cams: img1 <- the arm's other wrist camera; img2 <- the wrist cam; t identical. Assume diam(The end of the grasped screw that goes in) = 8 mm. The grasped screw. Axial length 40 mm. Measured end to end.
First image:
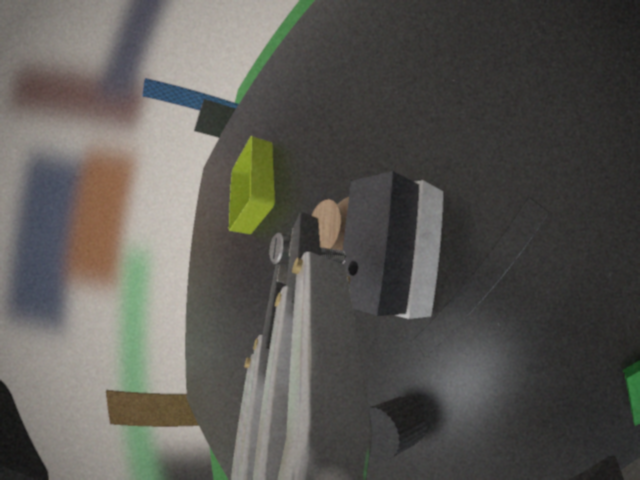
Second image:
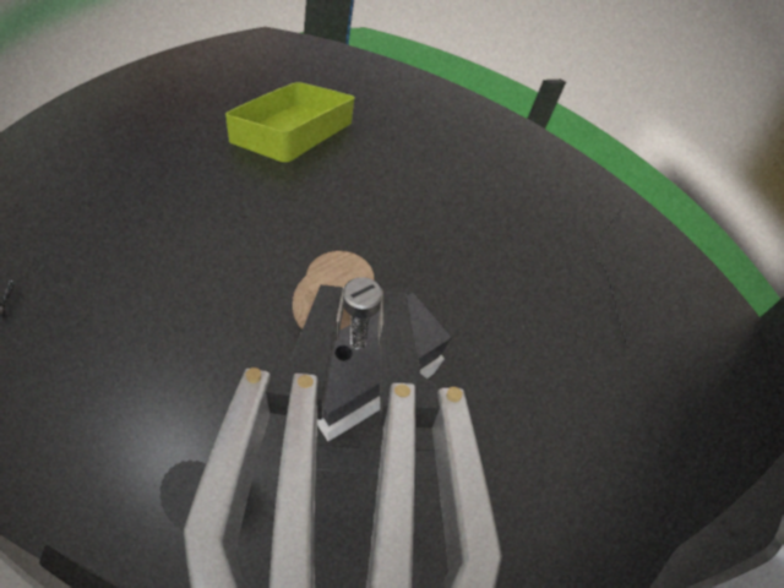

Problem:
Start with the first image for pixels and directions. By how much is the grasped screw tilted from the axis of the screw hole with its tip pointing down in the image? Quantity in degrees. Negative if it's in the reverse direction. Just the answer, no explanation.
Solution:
0
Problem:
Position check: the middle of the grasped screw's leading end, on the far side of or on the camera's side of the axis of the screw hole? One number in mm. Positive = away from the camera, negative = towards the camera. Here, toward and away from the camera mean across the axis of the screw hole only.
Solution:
-3.6
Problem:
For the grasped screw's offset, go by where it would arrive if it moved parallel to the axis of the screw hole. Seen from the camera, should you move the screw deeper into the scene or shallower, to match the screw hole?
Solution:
Deeper
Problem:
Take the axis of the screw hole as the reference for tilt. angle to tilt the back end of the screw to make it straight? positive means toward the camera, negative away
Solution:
+2°
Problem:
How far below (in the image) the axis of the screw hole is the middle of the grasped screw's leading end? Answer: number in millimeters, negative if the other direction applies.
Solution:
-5.4
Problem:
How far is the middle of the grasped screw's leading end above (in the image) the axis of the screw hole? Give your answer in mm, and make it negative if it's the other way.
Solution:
5.4
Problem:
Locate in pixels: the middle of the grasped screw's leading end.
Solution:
[342, 257]
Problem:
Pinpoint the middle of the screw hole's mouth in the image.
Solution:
[353, 268]
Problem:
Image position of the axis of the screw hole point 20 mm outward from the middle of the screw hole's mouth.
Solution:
[326, 265]
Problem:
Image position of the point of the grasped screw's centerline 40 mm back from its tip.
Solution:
[275, 248]
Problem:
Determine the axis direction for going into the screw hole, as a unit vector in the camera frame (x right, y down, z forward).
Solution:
[0.82, 0.15, 0.56]
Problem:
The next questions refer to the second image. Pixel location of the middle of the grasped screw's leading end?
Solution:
[357, 342]
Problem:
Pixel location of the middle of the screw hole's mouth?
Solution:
[343, 352]
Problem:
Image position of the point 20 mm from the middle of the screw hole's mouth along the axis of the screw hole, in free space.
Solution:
[345, 334]
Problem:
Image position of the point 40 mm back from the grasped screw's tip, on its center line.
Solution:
[362, 291]
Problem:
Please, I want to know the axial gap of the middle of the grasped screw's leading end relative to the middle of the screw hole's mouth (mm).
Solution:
12.2 mm
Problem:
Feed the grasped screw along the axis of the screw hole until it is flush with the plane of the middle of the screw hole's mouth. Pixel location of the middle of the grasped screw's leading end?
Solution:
[356, 353]
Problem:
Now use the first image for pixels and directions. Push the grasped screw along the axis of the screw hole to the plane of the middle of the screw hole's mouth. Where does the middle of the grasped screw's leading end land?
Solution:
[358, 259]
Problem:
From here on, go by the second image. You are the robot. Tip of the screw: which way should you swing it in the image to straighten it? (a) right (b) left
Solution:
b
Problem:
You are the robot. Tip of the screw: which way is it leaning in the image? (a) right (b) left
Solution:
a
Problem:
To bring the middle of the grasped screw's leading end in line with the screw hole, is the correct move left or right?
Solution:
left
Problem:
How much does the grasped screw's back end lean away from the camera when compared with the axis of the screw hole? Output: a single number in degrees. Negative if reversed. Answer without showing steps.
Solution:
2
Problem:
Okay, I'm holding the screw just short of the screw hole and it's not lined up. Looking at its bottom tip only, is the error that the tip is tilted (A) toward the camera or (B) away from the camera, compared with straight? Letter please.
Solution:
A
